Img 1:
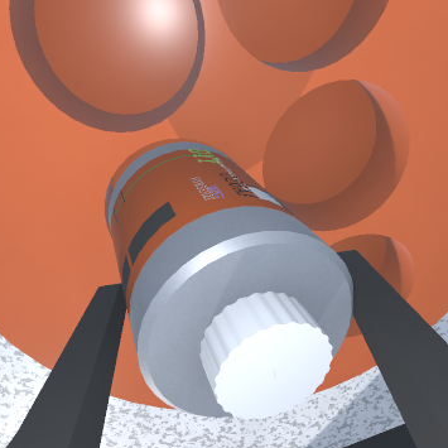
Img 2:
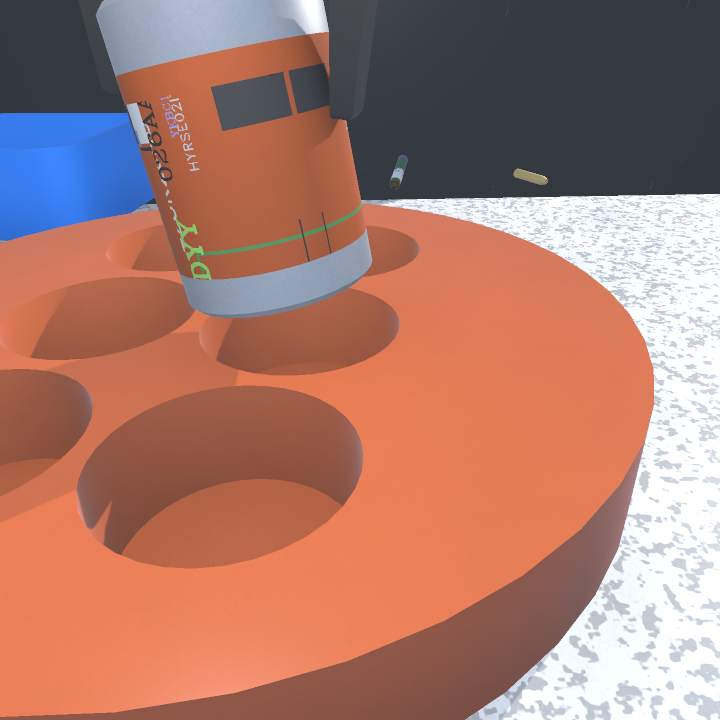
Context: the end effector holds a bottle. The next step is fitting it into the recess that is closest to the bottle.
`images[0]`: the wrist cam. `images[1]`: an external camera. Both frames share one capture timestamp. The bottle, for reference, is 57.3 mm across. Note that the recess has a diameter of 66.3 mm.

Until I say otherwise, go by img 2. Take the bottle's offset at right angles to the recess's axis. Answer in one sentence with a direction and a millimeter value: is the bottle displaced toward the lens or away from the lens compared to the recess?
It is displaced 6.7 mm toward the lens.
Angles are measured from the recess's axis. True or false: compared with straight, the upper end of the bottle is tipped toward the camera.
False
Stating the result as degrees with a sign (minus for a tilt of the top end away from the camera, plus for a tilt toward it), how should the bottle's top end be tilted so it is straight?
+6°
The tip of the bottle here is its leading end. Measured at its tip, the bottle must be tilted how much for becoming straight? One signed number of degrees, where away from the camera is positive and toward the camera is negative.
+6°
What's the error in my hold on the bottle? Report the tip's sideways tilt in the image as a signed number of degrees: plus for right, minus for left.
9°
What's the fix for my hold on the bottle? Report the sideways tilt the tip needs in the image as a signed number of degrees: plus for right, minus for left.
-9°
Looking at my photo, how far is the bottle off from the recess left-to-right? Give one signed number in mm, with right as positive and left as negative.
-4.5 mm
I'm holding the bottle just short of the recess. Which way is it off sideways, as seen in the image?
Left.
